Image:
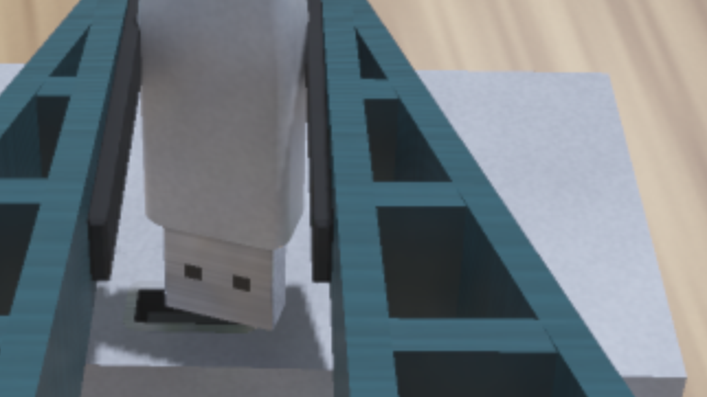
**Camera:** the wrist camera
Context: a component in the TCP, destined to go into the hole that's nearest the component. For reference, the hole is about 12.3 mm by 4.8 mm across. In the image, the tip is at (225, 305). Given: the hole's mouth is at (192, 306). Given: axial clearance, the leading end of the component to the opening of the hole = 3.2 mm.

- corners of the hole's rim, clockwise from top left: (138, 288), (250, 290), (248, 325), (133, 323)
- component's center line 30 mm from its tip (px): (223, 66)
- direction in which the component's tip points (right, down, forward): [-0.01, 0.89, 0.46]
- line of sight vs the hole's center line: 41°
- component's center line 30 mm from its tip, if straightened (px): (217, 89)
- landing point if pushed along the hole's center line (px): (226, 326)
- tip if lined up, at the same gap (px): (191, 286)
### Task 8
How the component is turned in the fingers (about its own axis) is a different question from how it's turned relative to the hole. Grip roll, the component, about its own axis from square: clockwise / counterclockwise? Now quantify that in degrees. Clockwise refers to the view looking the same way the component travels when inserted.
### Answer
clockwise, 18°
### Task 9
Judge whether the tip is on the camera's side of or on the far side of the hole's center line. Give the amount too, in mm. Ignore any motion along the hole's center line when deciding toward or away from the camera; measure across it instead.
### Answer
camera's side, 3.0 mm
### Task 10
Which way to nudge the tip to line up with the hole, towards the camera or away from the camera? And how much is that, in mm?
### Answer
away, 3.0 mm
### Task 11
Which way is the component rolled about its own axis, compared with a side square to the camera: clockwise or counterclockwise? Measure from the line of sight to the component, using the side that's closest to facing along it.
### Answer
clockwise
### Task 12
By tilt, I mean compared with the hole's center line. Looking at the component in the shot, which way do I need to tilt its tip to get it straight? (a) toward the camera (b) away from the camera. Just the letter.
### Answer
b
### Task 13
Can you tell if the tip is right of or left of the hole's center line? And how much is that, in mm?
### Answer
right, 3.5 mm
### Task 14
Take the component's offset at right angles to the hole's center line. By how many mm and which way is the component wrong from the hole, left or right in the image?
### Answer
3.5 mm right
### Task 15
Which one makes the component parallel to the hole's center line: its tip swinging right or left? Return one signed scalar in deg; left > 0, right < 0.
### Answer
-1
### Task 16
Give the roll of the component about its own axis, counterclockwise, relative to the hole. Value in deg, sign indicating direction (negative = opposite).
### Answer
-16
